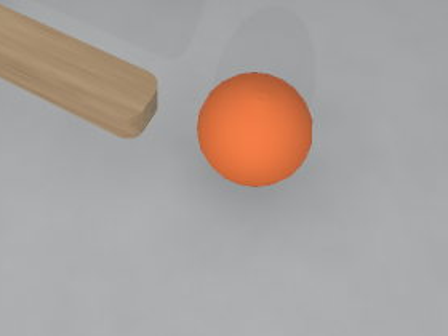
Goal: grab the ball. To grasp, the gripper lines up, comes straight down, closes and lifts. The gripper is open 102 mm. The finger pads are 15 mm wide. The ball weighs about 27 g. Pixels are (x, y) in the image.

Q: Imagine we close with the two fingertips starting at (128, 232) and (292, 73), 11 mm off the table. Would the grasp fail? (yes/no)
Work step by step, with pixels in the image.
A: Way in: clear.
The fingers overlap it by 34 mm from their tips.
Width at the pads: 43 mm
Once gripped, the pads press on it head-on.
Weight: about 27 g
Center of mass: (254, 129), 9 mm horizontally from the middle of where it's gripped
The pads can hold that.
Answer: no
